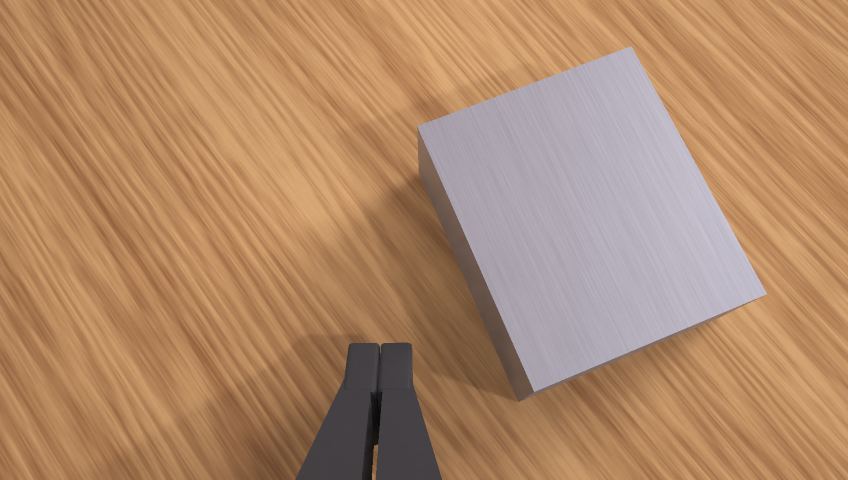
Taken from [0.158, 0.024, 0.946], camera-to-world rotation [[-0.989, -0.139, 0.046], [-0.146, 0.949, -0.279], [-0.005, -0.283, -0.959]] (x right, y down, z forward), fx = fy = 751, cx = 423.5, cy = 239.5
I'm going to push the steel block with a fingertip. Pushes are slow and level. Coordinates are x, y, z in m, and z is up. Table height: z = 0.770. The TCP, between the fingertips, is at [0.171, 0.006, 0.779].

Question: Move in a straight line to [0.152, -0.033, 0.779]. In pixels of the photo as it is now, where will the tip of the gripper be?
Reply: [488, 214]

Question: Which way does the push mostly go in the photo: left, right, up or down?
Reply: up

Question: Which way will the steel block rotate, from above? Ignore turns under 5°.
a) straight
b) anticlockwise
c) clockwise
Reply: c
